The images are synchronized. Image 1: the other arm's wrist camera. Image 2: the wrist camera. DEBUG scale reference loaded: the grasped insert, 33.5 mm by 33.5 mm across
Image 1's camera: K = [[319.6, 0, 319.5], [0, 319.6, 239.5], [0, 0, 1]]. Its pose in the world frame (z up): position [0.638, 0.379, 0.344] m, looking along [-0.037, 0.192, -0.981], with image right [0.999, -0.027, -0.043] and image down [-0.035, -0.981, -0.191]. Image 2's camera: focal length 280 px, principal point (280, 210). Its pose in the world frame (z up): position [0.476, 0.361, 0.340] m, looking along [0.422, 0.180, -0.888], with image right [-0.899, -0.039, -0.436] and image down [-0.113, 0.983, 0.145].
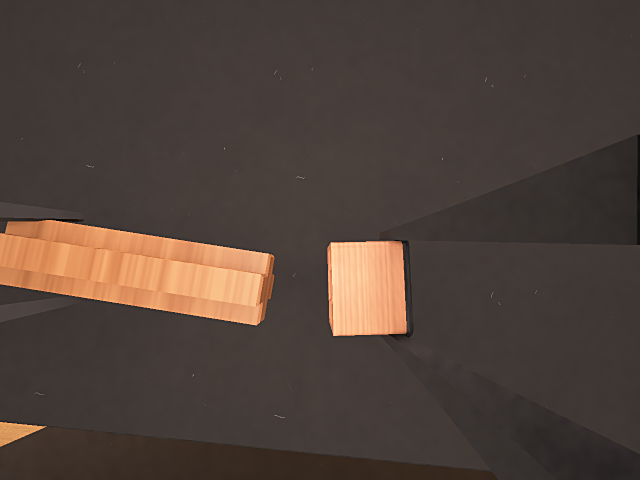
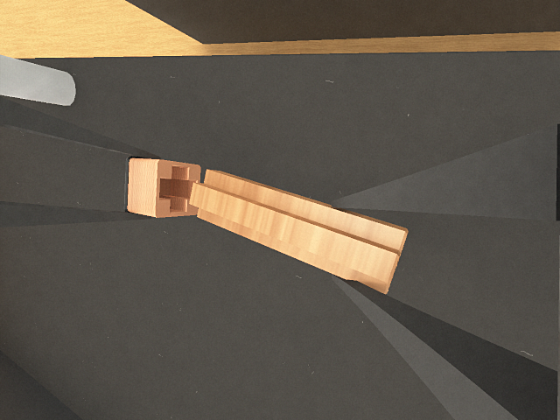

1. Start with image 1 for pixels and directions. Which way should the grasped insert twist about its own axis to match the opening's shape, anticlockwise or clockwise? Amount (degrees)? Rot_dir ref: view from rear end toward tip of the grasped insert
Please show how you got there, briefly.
Across its tip, its midline runs from (262, 320) to (272, 257)
Matched to the opening, that would run from (262, 320) to (272, 257)
So it's rolled about 0°
So: 0 deg
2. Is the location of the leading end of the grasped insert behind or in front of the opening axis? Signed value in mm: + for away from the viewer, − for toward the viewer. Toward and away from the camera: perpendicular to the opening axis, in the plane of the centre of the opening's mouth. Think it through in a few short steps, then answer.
Image 1: tip at (267, 288), opening at (330, 286)
Image 2: tip at (207, 193), opening at (179, 189)
Let g be the gap along the axis, d the offset away from image 1's camera, and s the offset downward in image 1
s ≈ 0.3 mm
In image 1 it looks 30.5 mm out along the axis: 1.0 g + 0.05 d = 30.5
In image 2 it looks 18.5 mm out along the axis: 0.67 g + 0.74 d - 0.09 s = 18.5
Solving: g = 30.6 mm, d = -2.7 mm
So: -2.7
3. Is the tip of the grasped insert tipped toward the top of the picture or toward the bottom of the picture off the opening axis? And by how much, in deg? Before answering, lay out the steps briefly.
Tip at (267, 288)
50 mm back along its center line: (167, 272)
If it were straight, that would be at (164, 291)
The difference has a component of 18.5 px toward the top of the picture
At about 2.06 px/mm, that's 18.5 / 2.06 = 9.0 mm
Its rear end leans asin(9.0 / 50) = 10° that way, so its tip points toward the bottom of the picture
So: Down, 10 deg
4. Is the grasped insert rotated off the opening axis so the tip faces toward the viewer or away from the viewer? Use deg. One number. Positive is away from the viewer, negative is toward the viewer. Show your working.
If it were straight, the grasped insert would be seen about 98° from end-on
It's seen about 99° from end-on
Its rear end leans 99 - 98 = 1° away from the viewer, so its tip points toward the viewer
So: -1
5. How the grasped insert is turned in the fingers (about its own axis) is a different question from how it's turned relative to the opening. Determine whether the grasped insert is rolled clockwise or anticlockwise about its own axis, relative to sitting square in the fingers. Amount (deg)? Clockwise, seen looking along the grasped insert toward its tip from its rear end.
0 deg
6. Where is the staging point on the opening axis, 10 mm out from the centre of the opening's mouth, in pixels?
(310, 287)
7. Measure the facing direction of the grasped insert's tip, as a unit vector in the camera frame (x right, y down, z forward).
[0.99, 0.15, -0.02]
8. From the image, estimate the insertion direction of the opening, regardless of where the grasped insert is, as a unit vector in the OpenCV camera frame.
[1.00, -0.02, 0.02]
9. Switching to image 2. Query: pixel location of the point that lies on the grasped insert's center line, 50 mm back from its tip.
(267, 214)
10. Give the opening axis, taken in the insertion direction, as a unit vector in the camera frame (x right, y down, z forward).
[-0.87, -0.12, 0.47]
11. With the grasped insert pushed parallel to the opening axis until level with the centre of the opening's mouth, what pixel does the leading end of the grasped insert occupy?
(176, 189)
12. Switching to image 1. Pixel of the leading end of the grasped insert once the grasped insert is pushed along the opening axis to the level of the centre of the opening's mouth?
(330, 287)
